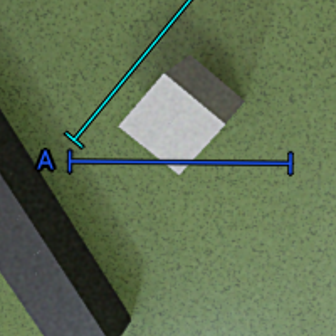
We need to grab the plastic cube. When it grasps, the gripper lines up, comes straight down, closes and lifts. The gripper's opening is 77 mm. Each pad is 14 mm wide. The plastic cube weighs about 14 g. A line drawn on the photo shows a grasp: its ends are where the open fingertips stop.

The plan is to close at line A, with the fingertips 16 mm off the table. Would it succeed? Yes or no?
No
